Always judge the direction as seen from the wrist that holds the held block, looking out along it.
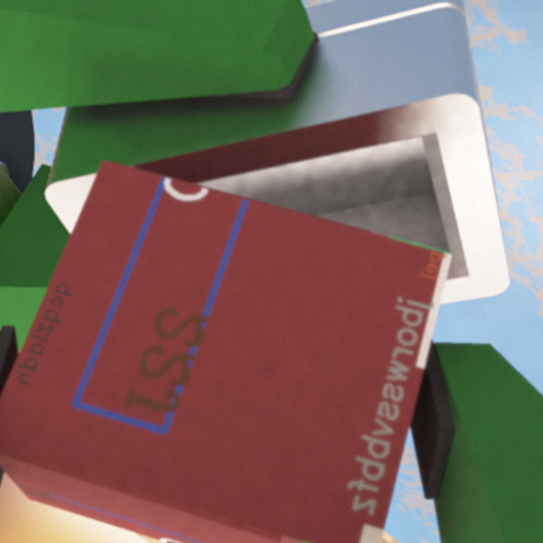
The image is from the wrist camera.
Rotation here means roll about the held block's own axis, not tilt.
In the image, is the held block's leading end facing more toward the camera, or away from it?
away
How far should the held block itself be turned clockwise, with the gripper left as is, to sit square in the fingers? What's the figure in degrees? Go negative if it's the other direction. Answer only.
2
